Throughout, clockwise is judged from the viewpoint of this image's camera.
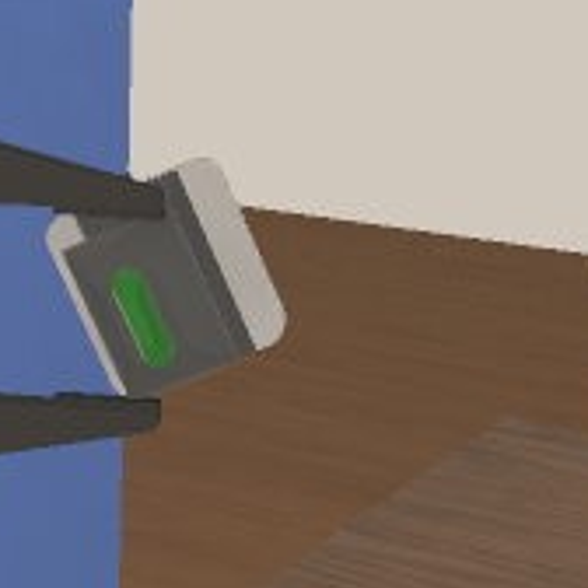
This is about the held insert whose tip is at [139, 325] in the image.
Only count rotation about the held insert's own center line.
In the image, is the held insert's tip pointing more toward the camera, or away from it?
toward
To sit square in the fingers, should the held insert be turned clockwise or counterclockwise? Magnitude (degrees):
clockwise, 25°
